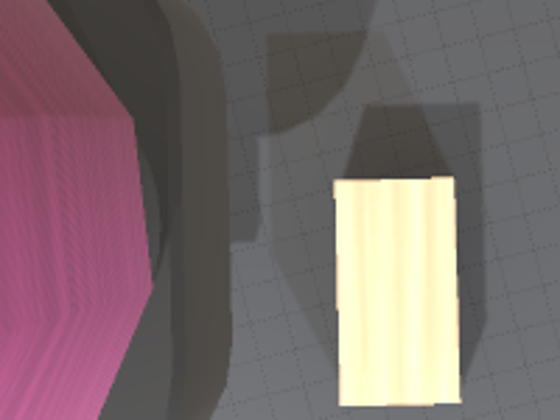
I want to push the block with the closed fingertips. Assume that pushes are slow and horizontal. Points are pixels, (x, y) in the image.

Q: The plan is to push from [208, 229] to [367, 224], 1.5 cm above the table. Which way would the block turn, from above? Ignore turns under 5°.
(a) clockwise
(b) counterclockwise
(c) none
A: a
